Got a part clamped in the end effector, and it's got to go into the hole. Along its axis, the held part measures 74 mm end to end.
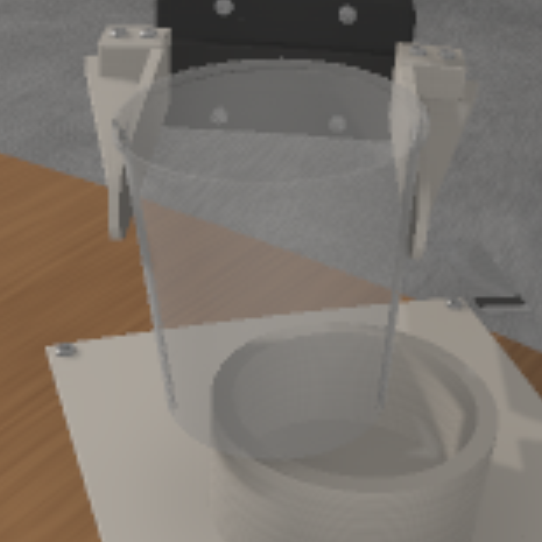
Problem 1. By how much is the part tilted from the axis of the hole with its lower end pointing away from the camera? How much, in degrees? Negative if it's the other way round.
2
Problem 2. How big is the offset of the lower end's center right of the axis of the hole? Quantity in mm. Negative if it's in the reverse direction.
-20.0
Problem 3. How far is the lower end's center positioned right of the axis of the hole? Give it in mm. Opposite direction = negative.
-20.0
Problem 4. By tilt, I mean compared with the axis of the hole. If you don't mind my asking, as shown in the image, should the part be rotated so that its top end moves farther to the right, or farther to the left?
Its top end should move 4° farther to the right.
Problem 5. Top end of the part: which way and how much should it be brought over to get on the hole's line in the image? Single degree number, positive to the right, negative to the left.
4°
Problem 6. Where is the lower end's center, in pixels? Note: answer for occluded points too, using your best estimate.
(276, 388)
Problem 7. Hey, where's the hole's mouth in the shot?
(356, 399)
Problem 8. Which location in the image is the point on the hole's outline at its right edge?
(477, 412)
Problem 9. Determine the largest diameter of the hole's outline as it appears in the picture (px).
245
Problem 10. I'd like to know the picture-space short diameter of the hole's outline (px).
142
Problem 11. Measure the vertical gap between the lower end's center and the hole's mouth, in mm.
2.3
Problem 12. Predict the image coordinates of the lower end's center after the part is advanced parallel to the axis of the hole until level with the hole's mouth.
(275, 396)
